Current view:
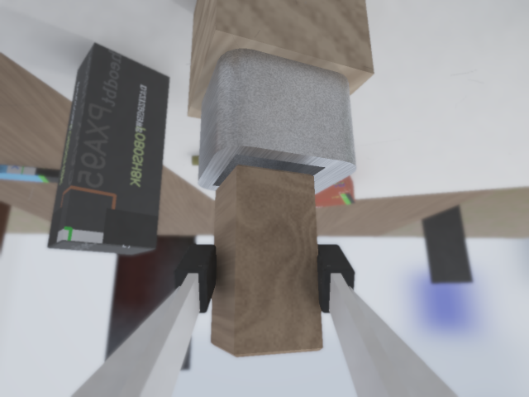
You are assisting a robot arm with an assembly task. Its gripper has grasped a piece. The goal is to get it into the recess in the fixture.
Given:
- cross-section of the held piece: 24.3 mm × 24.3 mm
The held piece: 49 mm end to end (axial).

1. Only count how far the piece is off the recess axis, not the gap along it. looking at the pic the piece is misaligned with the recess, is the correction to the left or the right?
to the right
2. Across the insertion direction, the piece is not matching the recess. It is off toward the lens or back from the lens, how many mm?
Toward the lens, 2.5 mm.
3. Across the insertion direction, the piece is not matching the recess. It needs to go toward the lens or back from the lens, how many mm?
Back from the lens, 2.5 mm.
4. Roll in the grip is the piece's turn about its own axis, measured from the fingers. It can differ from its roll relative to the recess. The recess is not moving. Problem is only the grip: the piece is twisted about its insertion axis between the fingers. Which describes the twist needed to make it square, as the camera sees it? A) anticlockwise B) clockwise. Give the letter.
A
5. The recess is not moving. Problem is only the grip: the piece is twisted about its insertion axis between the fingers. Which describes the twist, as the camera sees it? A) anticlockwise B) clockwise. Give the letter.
B
